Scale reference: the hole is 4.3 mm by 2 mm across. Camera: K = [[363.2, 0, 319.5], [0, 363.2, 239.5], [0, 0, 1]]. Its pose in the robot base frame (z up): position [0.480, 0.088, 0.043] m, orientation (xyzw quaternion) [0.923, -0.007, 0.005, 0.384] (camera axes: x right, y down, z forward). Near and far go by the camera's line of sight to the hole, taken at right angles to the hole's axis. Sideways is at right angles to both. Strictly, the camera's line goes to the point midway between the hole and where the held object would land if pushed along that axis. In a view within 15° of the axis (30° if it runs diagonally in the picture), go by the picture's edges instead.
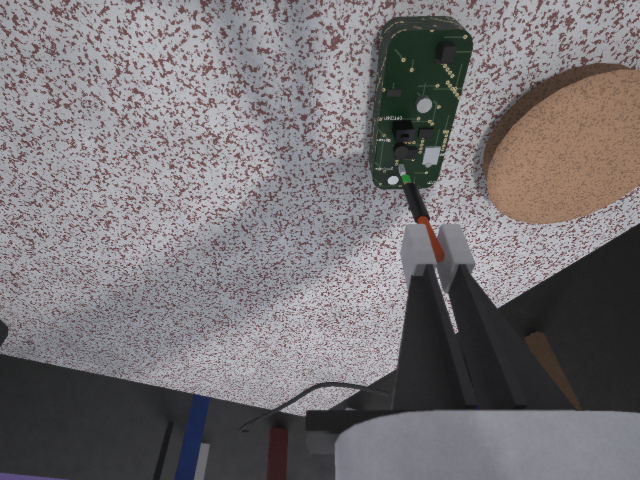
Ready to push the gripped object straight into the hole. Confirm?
No. Tilt the gripped object's tail end 2° left, pivoting on its tip. Roll it 8° counterclockwise, as seen from its tail end. Shift the gripped object 5.9 mm right and 17.0 mm to the near side. Then push it straight in.
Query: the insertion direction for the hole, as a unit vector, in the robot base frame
[0.00, 0.00, -1.00]
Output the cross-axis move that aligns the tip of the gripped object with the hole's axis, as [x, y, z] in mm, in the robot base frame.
[-1.5, 17.9, 0.0]
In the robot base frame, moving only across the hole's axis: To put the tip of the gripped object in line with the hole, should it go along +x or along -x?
-x
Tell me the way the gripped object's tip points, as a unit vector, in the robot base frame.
[-0.05, 0.00, -1.00]
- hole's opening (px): (404, 135)
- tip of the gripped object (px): (405, 175)
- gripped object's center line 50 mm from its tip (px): (432, 245)
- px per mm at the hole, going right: 2.1
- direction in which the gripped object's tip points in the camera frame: [-0.06, -0.71, 0.70]
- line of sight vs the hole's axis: 32°
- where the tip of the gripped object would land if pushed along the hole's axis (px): (402, 166)
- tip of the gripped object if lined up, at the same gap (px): (408, 144)
